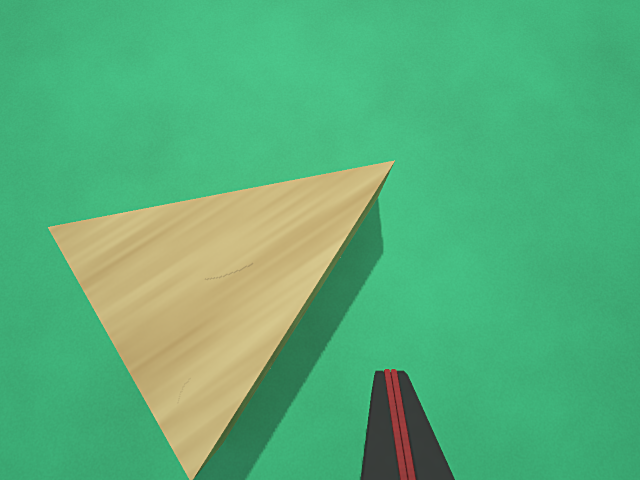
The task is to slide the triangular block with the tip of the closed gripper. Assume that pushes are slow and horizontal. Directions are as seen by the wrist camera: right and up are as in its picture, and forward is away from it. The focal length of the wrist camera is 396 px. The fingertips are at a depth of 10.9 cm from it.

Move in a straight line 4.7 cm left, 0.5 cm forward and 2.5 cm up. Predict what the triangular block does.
It slides along with almost no turn.

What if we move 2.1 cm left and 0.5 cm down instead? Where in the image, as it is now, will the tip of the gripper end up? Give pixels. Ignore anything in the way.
[311, 393]
